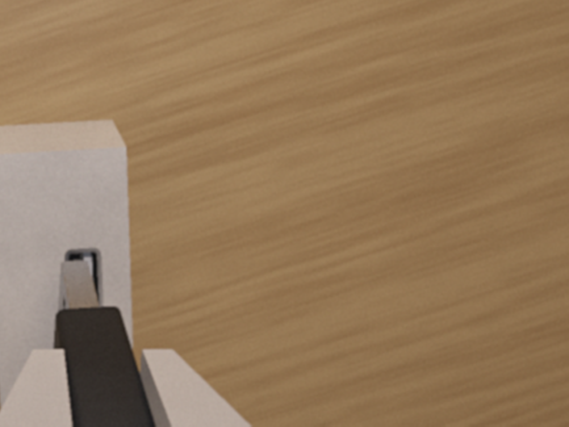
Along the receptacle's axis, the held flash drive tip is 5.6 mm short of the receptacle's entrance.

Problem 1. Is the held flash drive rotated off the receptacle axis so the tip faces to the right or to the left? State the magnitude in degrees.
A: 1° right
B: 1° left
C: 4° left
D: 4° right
C
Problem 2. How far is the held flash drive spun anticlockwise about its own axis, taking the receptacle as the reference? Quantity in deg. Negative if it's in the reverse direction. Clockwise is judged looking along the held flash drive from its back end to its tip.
-5
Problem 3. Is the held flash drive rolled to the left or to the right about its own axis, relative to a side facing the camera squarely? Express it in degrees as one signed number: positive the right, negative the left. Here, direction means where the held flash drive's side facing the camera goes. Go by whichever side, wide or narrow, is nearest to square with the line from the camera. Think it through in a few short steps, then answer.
Across its tip, its midline runs from x=58, y=290 to x=85, y=289
Square to the camera, that would run from x=59, y=292 to x=85, y=286
So it's rolled about 12° to the right
=> 12
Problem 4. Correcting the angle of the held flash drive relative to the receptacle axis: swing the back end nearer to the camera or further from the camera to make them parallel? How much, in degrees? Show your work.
Tip at x=72, y=289
20 mm back along its center line: x=94, y=401
If it were straight, that would be at x=82, y=379
The difference has a component of 25.4 px further from the camera
At about 6.92 px/mm, that's 25.4 / 6.92 = 3.7 mm
Its back end leans asin(3.7 / 20) = 11° that way, so its tip points nearer to the camera
=> nearer, 11°
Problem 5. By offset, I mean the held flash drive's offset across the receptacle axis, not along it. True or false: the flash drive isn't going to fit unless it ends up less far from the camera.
False
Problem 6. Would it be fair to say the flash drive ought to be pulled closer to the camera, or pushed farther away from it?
pushed
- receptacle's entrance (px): x=84, y=285
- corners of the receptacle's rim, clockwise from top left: x=68, y=253, x=97, y=251, x=99, y=317, x=71, y=318
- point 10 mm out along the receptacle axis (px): x=89, y=321
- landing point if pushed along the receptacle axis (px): x=70, y=271
